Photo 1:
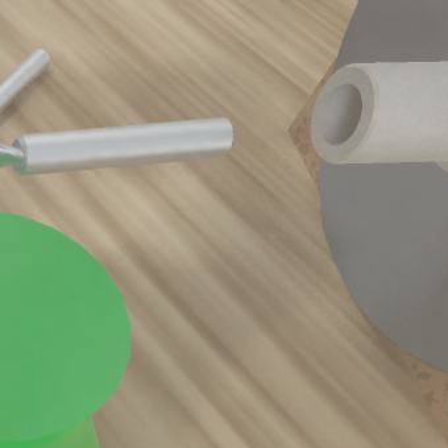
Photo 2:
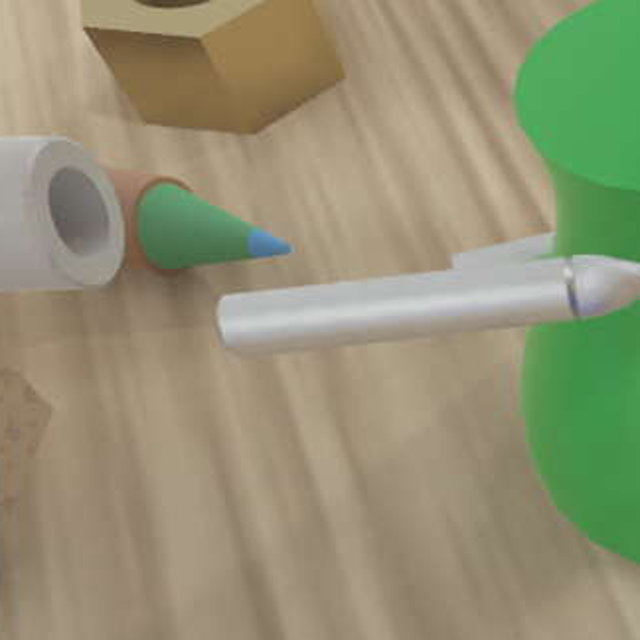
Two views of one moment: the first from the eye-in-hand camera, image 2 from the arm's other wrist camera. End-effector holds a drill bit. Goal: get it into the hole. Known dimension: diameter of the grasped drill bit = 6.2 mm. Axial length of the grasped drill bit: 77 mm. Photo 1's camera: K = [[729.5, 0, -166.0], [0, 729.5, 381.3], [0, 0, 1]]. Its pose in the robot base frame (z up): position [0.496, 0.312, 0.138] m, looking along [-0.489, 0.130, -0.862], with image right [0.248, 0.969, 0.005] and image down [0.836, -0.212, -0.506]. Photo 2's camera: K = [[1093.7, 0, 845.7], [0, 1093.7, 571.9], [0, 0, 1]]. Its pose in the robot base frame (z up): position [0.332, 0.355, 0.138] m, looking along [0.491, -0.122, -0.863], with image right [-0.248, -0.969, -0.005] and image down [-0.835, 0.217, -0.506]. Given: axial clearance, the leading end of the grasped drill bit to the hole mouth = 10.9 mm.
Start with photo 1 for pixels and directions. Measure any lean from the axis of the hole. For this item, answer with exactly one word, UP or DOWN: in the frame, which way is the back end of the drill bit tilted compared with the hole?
DOWN

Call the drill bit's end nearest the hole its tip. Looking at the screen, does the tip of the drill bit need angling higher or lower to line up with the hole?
Lower

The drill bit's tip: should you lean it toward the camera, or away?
toward

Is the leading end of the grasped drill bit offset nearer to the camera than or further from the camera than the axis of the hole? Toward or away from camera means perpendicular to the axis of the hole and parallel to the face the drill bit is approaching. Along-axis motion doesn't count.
further
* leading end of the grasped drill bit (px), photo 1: [224, 137]
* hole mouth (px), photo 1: [340, 114]
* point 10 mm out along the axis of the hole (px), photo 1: [273, 116]
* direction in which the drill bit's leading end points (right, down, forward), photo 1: [0.99, -0.11, 0.09]
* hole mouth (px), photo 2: [80, 213]
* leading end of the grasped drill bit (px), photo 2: [228, 327]
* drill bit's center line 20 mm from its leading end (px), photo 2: [431, 304]
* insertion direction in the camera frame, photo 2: [-1.00, 0.03, -0.01]
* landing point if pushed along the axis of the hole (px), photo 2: [117, 331]
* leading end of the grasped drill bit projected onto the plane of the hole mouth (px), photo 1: [290, 136]

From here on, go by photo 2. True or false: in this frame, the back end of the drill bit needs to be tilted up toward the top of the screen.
False

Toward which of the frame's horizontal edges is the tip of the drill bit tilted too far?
Toward the bottom edge

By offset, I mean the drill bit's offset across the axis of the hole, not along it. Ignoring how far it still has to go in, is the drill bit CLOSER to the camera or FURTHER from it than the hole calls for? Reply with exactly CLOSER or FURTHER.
FURTHER

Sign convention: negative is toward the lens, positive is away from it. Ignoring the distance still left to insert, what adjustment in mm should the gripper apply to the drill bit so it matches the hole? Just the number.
-1.8
